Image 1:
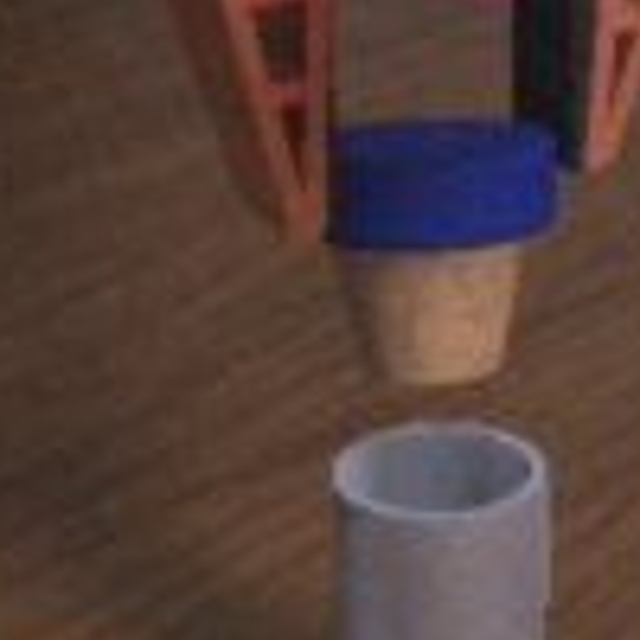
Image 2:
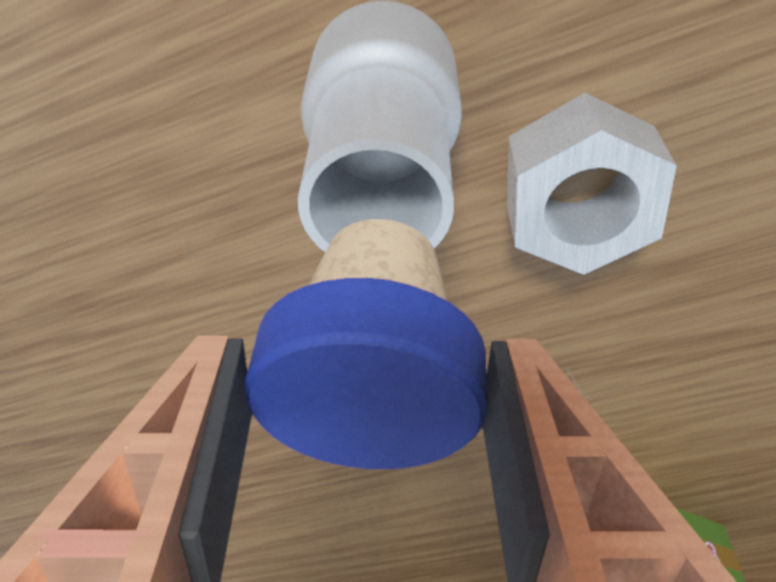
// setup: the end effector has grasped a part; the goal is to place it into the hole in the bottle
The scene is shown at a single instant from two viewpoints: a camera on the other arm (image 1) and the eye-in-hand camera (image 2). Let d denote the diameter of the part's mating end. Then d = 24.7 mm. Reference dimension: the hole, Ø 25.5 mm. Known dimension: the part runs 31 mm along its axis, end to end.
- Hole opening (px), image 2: (375, 208)
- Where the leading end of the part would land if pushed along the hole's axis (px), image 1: (433, 475)
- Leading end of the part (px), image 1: (431, 363)
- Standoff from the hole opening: 17 mm

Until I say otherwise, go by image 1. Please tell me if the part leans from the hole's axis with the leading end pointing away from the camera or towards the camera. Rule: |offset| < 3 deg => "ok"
Towards

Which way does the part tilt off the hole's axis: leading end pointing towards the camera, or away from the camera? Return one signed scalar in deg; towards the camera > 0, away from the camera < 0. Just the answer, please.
8
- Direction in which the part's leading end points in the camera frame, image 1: [0.04, 0.99, 0.14]
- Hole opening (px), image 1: (439, 470)

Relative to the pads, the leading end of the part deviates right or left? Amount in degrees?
Left, 5 deg
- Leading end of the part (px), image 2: (382, 260)
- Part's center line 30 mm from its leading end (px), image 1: (424, 143)
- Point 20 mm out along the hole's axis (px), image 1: (437, 337)
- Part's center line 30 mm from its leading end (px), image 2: (364, 410)
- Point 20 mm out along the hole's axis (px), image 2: (371, 276)

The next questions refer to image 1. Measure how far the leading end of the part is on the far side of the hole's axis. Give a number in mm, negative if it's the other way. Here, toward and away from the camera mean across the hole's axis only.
-2
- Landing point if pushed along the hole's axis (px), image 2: (384, 204)

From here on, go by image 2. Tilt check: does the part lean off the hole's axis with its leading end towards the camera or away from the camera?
Towards
